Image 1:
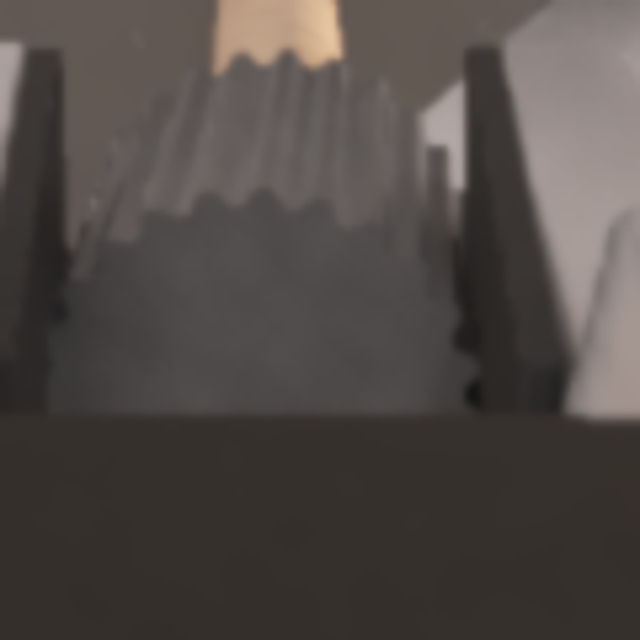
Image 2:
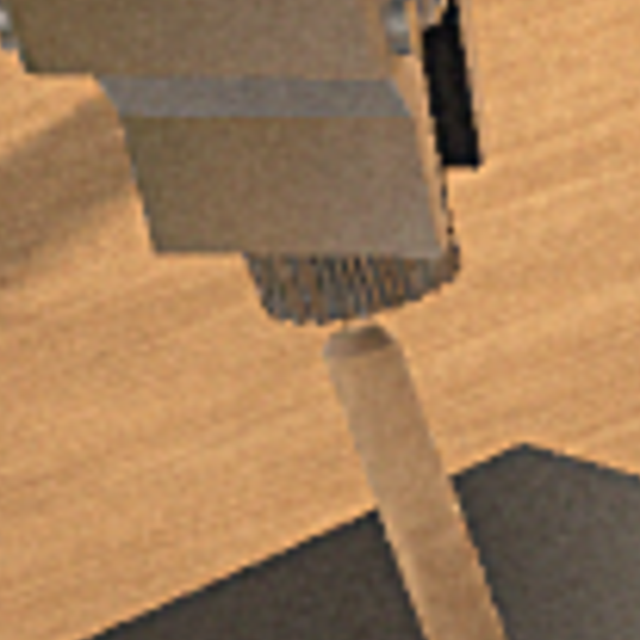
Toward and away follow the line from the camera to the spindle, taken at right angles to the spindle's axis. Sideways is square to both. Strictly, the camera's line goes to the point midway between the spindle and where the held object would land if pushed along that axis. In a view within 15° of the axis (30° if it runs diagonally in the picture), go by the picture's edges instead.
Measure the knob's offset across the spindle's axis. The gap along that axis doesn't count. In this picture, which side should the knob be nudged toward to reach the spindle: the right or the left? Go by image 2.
It should be nudged toward the left.
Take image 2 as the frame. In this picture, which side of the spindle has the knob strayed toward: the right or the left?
It has strayed toward the right.
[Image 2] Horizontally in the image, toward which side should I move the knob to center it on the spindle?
The left.
